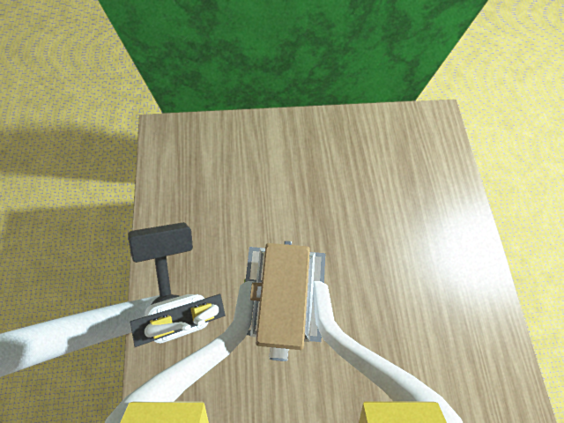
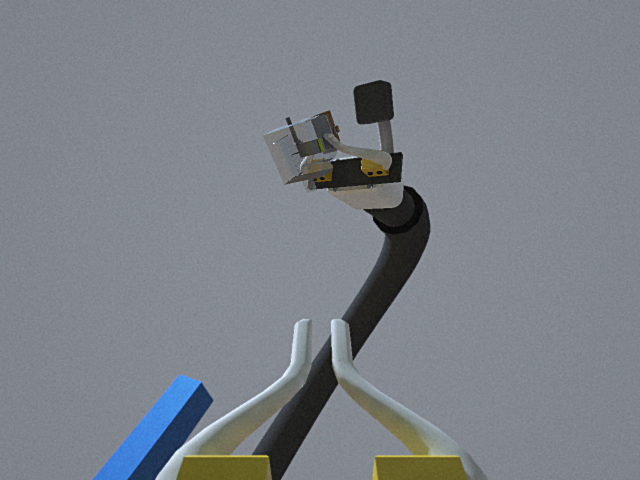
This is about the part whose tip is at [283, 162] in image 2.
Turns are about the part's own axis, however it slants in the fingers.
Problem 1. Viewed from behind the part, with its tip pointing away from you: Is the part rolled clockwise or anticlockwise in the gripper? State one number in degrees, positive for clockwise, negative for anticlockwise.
5

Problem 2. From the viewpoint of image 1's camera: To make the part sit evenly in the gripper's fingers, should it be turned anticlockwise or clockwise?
Anticlockwise

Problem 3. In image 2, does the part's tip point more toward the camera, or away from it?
Toward

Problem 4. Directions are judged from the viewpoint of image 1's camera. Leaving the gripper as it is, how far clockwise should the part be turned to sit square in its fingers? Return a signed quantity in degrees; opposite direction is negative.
-5
